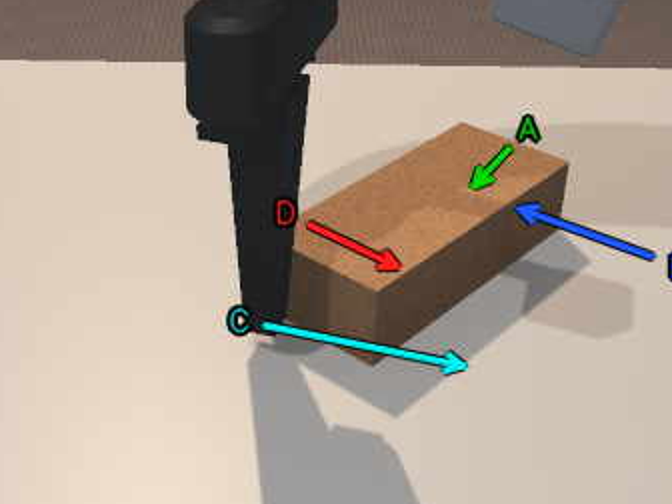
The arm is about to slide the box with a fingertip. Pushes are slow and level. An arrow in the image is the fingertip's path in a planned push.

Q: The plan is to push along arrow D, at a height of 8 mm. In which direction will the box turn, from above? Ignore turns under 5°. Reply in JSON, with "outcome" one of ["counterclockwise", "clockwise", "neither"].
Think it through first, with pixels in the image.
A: The push goes from (309, 224) to (396, 266).
In the image, it goes mostly right.
The center of mass is at (421, 231). Projected to the push's height, it's at (420, 251).
The push's line passes below the center of mass.
Pushing right, below the center of mass, turns it counterclockwise.
Answer: {"outcome": "counterclockwise"}
